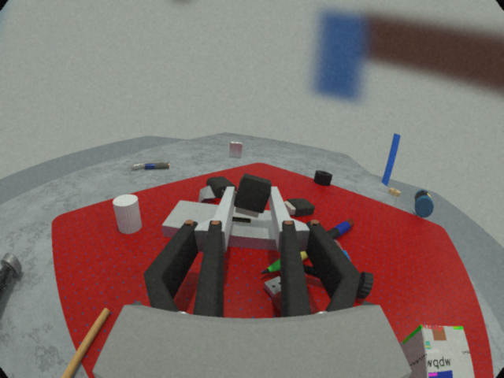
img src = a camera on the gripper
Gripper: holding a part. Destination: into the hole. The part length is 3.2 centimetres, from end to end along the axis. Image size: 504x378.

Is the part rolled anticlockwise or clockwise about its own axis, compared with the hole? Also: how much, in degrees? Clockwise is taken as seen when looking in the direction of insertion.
0°

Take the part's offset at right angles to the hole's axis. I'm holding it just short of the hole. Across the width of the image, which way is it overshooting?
To the right.

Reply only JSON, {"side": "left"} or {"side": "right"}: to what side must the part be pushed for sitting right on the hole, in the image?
{"side": "left"}

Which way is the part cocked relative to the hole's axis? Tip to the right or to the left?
Left

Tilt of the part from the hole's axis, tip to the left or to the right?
Left

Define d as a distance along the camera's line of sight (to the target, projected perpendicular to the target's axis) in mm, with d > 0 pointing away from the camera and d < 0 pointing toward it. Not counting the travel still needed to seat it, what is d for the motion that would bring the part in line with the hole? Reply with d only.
3.1
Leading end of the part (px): [246, 213]
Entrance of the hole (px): [239, 219]
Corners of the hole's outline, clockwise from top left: [228, 216], [250, 218], [250, 223], [227, 220]
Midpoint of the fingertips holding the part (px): [251, 195]
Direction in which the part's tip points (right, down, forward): [-0.28, 0.88, 0.37]
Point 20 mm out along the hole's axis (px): [241, 199]
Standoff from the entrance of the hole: 9.2 mm
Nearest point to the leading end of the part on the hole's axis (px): [240, 210]
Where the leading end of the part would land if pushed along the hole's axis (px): [245, 222]
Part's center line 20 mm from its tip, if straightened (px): [249, 191]
